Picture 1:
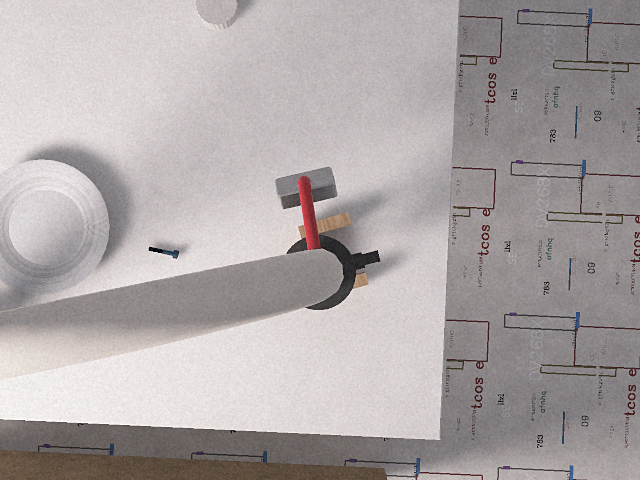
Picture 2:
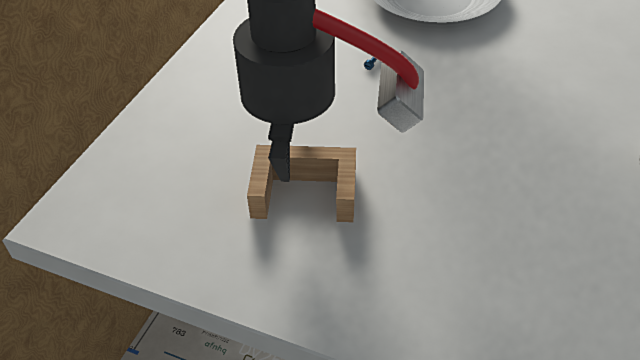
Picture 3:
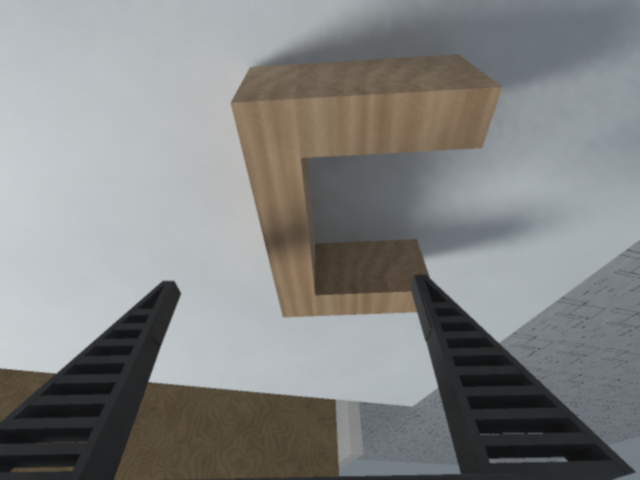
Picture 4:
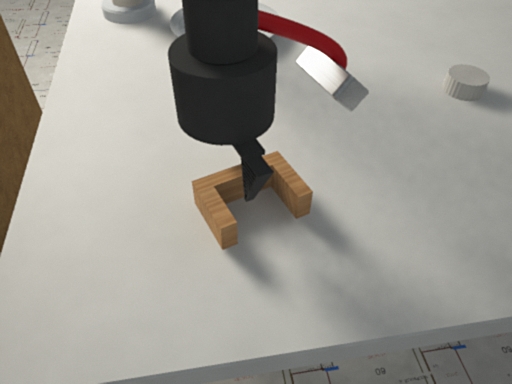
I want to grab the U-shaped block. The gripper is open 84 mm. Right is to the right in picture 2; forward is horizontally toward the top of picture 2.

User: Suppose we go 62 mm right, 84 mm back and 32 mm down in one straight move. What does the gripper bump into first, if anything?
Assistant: The U-shaped block
